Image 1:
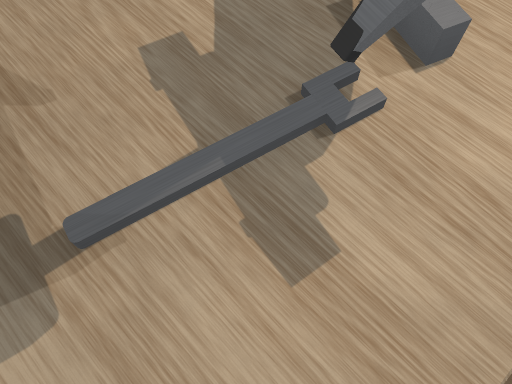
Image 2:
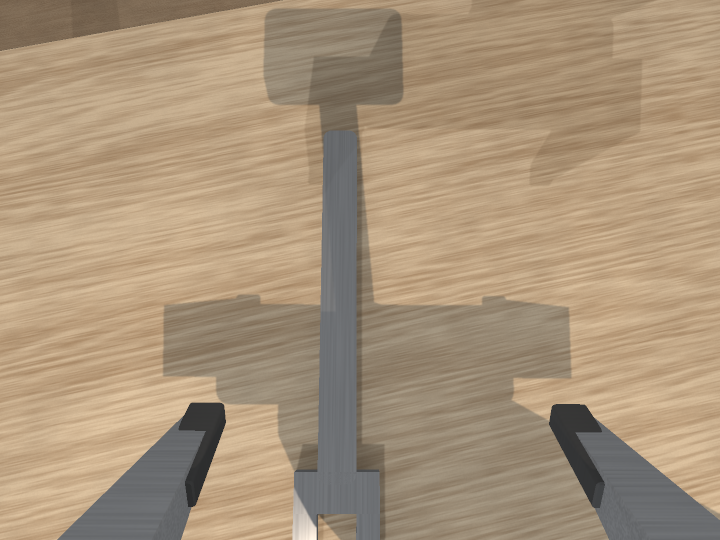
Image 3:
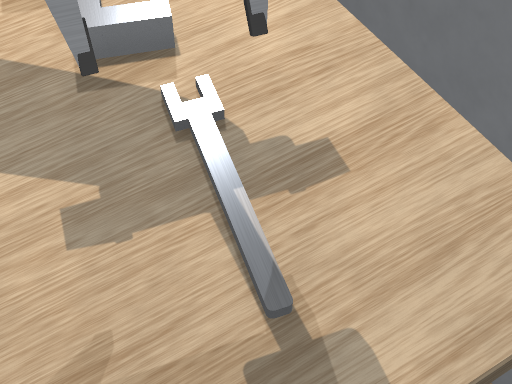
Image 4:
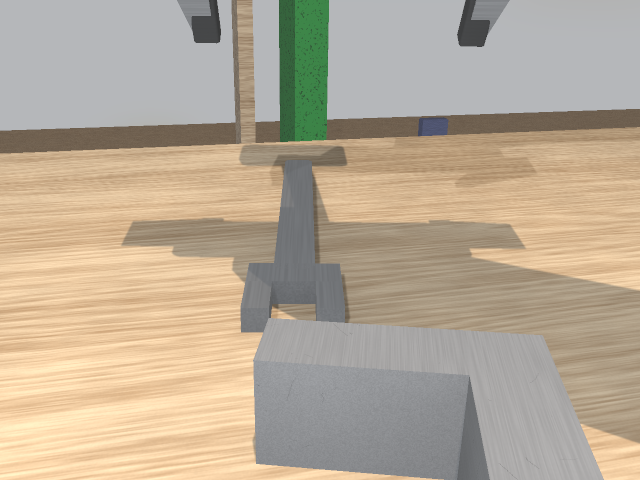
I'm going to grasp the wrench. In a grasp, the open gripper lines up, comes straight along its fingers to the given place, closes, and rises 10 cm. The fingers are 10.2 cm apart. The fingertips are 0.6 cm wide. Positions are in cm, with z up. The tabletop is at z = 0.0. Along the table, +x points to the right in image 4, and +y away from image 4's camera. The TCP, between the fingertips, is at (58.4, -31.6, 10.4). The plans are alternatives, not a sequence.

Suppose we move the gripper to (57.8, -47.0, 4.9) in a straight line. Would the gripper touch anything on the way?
No

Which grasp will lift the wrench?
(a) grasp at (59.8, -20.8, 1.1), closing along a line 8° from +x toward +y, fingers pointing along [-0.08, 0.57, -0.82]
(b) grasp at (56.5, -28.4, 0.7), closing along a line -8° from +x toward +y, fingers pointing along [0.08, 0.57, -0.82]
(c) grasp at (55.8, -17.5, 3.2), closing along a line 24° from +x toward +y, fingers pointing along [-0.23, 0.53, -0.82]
(b)

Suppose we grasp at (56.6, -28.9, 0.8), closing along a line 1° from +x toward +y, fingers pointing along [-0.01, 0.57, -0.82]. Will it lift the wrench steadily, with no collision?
Yes.

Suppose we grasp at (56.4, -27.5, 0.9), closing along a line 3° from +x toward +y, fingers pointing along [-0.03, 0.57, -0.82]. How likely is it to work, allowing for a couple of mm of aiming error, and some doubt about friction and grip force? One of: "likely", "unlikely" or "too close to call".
likely

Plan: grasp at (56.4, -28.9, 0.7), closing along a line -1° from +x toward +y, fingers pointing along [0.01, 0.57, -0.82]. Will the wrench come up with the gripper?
Yes

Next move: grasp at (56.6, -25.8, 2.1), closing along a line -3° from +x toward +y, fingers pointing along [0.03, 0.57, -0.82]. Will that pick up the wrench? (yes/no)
no

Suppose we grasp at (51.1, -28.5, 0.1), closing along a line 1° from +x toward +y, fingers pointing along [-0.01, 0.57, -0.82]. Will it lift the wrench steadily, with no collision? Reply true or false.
false

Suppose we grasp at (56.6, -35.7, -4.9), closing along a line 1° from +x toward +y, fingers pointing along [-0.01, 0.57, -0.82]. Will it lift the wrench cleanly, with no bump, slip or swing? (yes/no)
no
